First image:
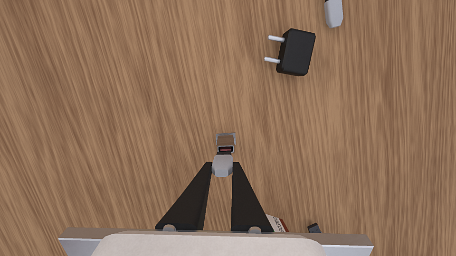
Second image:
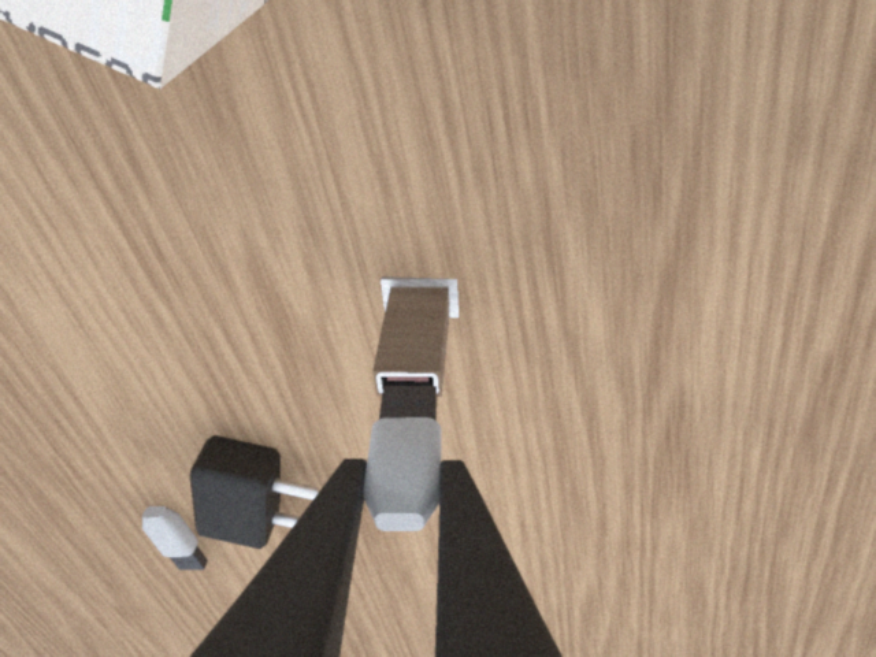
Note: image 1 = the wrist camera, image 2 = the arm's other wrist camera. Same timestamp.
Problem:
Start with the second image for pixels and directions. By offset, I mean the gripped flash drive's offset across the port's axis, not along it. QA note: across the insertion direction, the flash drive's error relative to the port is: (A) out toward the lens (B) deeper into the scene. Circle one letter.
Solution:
A
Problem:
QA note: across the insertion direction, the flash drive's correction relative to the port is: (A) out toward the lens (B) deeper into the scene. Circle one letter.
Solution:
B
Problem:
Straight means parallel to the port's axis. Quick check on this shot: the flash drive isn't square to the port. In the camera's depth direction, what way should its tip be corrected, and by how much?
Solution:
Toward the camera, 2°
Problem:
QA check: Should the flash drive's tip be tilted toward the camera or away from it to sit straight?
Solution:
The tip should be tilted 2° toward the camera.
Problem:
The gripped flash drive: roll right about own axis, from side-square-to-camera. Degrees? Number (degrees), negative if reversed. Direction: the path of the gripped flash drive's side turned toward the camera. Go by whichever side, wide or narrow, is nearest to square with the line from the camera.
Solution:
-7
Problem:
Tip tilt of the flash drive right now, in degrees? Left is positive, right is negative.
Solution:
+2°
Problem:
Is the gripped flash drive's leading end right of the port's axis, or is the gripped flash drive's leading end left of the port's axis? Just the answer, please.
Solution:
Right
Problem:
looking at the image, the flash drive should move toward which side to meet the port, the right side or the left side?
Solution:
the left side
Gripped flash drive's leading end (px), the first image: (224, 154)
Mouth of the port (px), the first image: (225, 149)
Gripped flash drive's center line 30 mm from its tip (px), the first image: (222, 169)
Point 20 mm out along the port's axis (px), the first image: (225, 157)
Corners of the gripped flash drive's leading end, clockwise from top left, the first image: (217, 151), (231, 151), (231, 156), (217, 156)
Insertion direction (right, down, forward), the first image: [-0.02, -0.20, 0.98]
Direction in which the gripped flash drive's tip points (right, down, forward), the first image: [0.02, -0.22, 0.98]
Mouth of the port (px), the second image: (407, 383)
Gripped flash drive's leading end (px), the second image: (410, 392)
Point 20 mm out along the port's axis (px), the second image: (397, 448)
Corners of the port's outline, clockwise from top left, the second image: (380, 375), (433, 376), (434, 391), (382, 391)
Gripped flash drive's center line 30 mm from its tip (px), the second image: (401, 499)
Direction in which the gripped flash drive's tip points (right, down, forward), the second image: [0.03, -0.61, 0.79]
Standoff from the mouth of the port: 5.4 mm
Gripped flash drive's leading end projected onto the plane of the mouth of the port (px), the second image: (412, 376)
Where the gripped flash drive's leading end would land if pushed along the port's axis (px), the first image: (224, 151)
